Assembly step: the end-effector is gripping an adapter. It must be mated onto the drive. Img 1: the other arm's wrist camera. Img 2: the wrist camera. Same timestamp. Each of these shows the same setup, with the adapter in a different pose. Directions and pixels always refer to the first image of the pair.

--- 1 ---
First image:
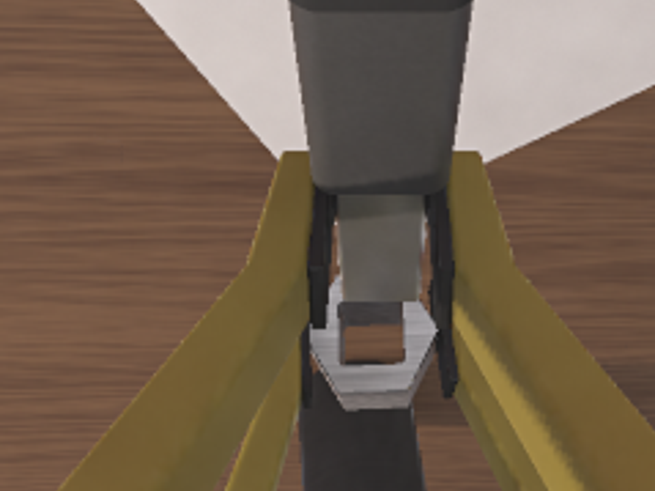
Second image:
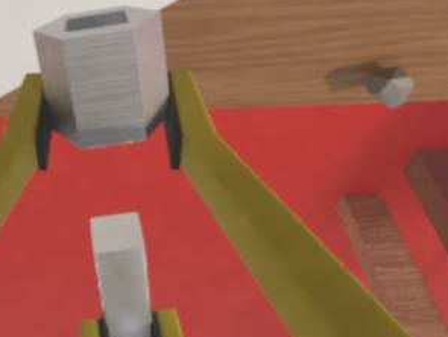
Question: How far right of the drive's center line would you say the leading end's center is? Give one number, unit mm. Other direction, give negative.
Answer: -1.9
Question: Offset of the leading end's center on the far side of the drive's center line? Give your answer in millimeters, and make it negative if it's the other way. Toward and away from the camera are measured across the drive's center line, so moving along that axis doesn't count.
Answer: 0.5
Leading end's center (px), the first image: (371, 332)
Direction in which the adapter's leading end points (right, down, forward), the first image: [-0.02, -0.35, -0.94]

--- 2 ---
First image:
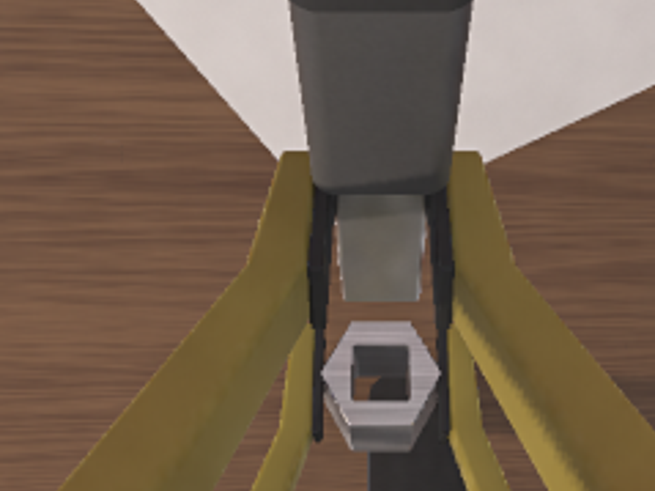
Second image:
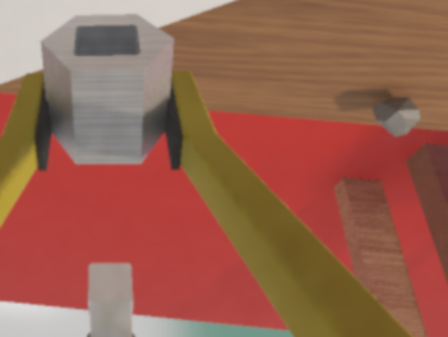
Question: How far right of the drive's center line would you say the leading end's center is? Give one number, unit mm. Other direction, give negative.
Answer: 0.0
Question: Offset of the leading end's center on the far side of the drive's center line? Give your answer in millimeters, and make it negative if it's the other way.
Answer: 0.0
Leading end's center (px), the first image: (380, 372)
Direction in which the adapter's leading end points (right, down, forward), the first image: [0.00, -0.48, -0.88]

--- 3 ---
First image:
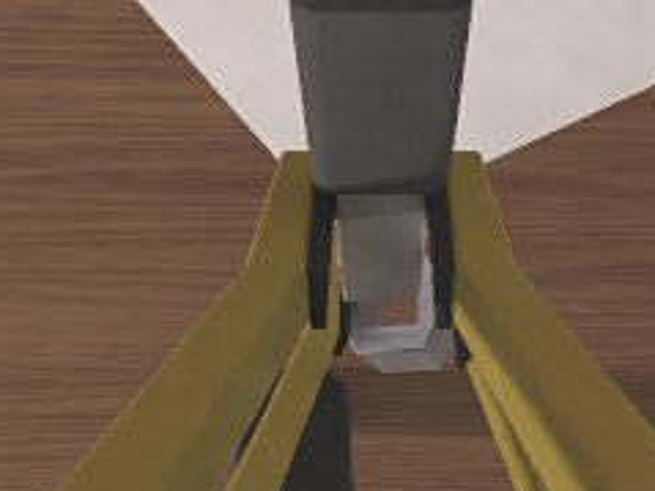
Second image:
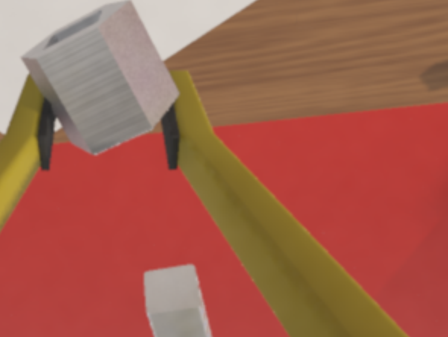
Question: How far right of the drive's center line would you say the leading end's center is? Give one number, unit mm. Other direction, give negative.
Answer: 1.2
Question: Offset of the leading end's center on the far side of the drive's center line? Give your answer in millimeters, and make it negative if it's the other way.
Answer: 11.8
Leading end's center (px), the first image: (387, 295)
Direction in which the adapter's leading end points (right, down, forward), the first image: [-0.24, -0.35, -0.91]

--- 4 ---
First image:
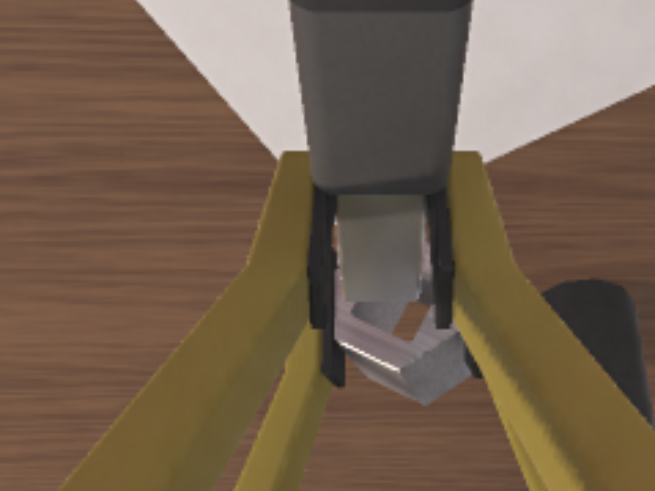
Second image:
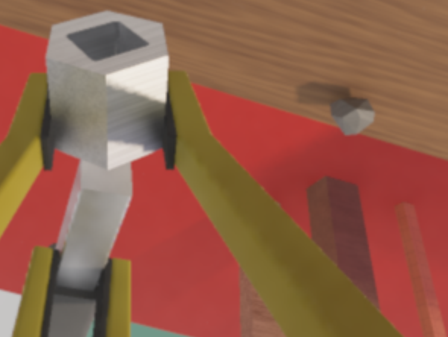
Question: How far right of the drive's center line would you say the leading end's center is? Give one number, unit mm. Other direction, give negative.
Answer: 2.8
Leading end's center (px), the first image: (396, 297)
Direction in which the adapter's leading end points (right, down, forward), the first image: [-0.24, -0.45, -0.86]
